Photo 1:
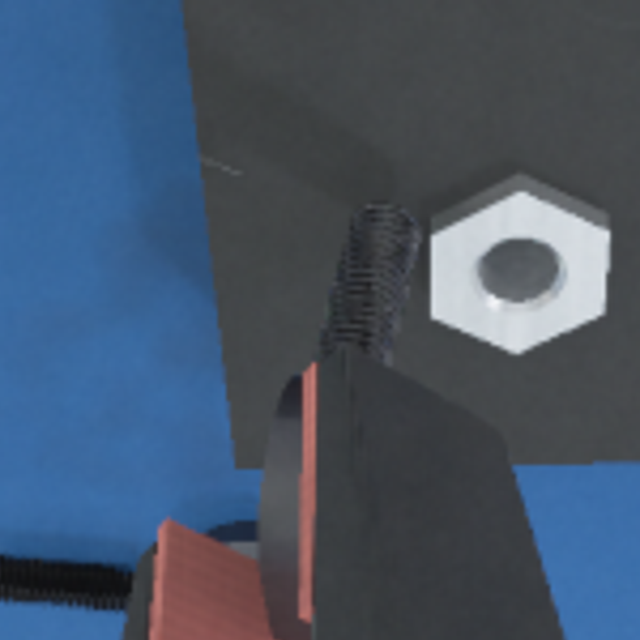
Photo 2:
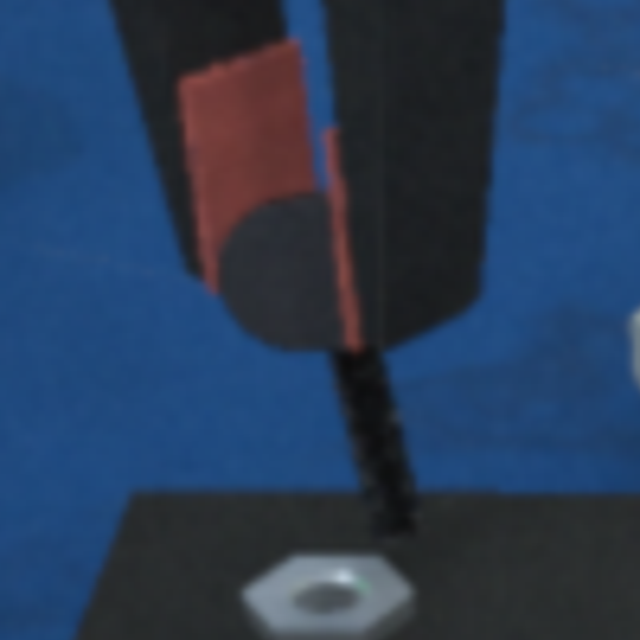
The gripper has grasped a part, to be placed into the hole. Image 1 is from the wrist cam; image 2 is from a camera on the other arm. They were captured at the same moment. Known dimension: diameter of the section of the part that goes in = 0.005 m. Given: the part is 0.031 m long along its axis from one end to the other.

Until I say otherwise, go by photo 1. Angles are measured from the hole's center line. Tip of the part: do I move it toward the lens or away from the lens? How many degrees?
Away from the lens, 10°
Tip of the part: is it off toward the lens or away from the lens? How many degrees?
Toward the lens, 10°
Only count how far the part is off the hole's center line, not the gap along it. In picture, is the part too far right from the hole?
No
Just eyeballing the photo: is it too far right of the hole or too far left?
It's too far left.
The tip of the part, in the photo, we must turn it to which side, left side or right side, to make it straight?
left
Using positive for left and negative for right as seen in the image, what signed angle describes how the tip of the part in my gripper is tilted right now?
-11°
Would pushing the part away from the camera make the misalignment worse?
No
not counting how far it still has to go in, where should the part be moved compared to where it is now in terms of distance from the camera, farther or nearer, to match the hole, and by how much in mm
farther, 5.1 mm
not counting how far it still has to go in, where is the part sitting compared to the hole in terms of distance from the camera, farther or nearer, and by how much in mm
nearer, 5.1 mm
